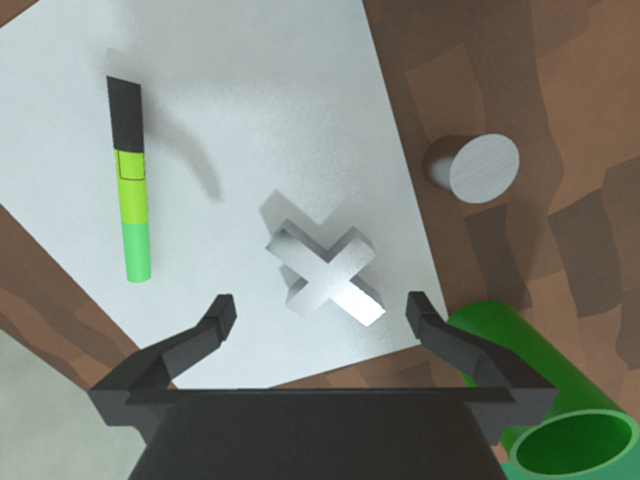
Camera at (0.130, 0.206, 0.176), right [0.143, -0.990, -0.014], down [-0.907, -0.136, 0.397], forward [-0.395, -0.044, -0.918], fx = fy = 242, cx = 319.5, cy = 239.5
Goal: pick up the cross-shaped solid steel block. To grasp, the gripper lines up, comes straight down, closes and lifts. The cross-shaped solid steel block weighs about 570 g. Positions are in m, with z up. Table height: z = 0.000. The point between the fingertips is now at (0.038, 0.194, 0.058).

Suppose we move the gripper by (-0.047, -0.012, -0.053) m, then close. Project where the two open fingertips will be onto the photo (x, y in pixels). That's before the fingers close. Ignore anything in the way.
(269, 311) and (385, 309)

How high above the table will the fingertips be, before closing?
0.005 m

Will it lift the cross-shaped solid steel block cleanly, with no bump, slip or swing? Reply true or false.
false

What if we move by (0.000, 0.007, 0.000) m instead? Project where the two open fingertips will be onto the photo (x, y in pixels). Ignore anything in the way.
(224, 304) and (394, 302)

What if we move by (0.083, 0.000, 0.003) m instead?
(234, 163) and (461, 157)
